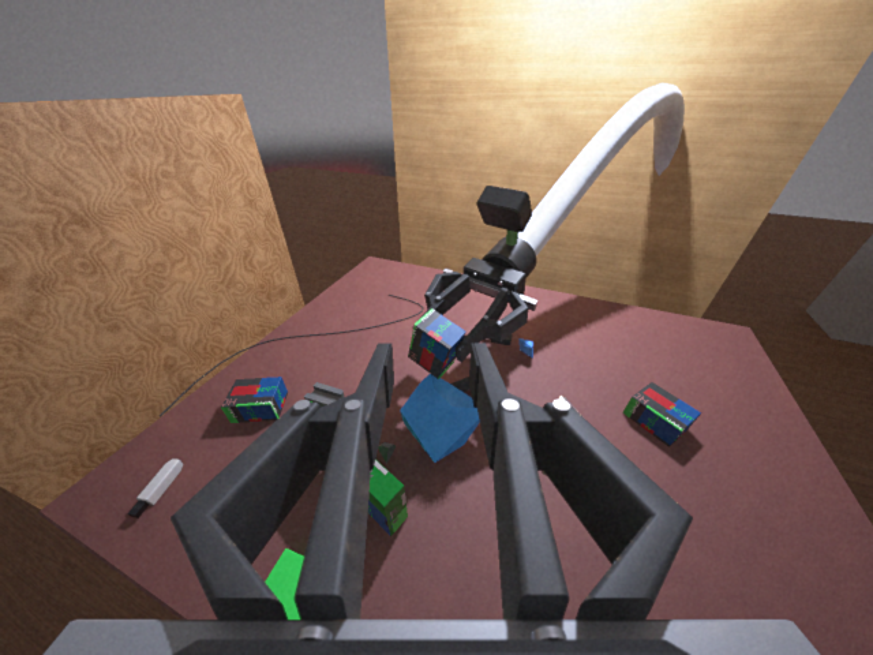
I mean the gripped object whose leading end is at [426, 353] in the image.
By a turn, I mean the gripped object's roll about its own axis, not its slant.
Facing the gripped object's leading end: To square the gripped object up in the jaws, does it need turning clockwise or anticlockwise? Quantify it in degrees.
Anticlockwise, 15°
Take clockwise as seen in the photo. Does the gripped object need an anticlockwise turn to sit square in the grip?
Yes
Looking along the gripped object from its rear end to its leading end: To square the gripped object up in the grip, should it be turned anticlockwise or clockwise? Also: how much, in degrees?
Clockwise, 15°
